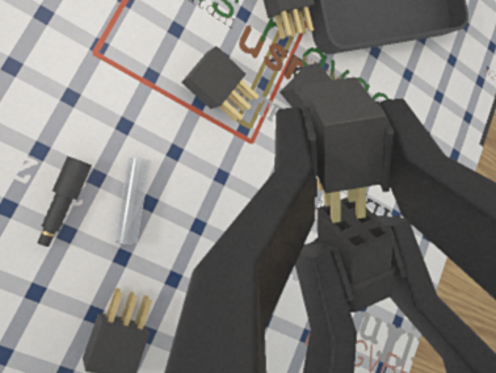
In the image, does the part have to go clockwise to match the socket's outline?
No.

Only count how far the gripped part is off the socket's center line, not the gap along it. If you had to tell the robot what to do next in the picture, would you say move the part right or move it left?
I'd say move it right.

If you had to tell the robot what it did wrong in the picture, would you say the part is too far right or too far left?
I'd say it's too far left.

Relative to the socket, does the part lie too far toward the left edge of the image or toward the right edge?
It lies too far toward the left edge.

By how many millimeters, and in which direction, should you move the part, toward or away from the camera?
3.6 mm away from the camera

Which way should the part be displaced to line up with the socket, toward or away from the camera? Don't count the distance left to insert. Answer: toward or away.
away

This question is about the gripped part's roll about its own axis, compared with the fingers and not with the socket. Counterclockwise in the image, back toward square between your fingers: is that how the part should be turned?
No

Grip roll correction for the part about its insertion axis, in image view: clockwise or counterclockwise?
clockwise
